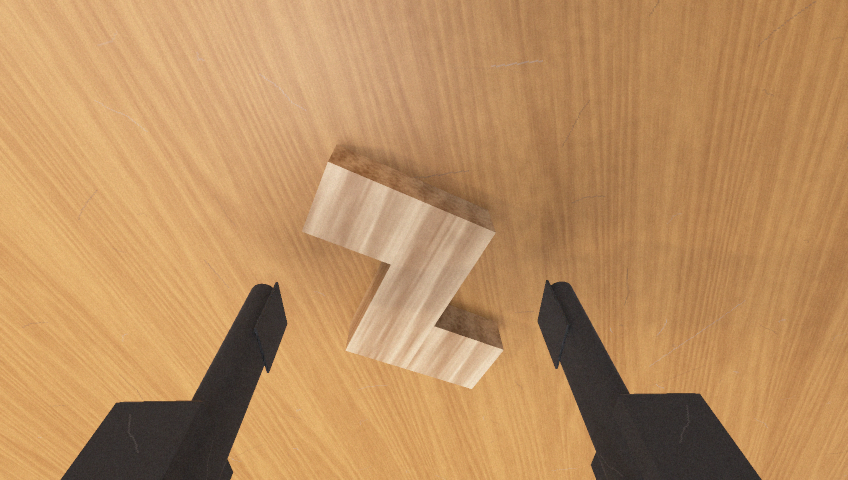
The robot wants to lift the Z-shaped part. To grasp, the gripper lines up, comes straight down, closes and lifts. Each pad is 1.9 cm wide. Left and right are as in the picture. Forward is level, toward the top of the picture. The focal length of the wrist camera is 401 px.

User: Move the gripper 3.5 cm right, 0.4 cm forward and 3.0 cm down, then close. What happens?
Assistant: A finger hits the Z-shaped part on the way in.

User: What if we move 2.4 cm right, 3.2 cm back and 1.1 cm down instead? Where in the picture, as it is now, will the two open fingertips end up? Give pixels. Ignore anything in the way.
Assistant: (363, 345) and (578, 342)

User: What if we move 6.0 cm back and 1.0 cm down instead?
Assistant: (314, 392) and (514, 389)

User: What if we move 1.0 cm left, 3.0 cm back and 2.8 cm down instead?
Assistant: (290, 314) and (491, 312)
